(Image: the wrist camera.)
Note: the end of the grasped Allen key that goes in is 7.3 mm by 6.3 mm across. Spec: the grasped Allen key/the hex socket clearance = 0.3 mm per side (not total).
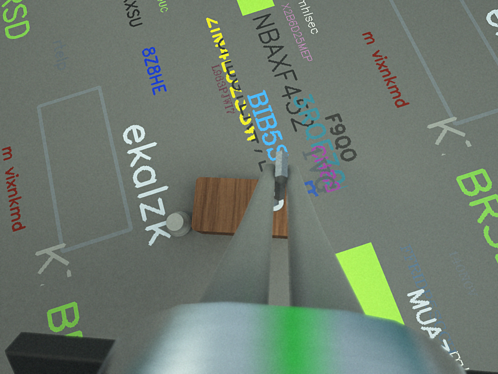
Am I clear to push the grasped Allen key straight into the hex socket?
No. Swing the grasped Allen key's back end 21 degrees toward the bottom of the picture, pivoting on its tip. Move the grasped Allen key 2.8 mm left and 2.9 mm toward the top of the picture. Then guide it straight in.
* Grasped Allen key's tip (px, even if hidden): (279, 196)
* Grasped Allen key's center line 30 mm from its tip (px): (281, 167)
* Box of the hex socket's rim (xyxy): [269, 196, 279, 206]
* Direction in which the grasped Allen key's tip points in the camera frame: [0.05, 0.56, 0.83]
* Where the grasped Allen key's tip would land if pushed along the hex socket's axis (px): (278, 205)
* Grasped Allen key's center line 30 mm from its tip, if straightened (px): (281, 184)
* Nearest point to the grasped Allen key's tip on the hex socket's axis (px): (274, 192)
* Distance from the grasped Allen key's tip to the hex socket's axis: 4.0 mm
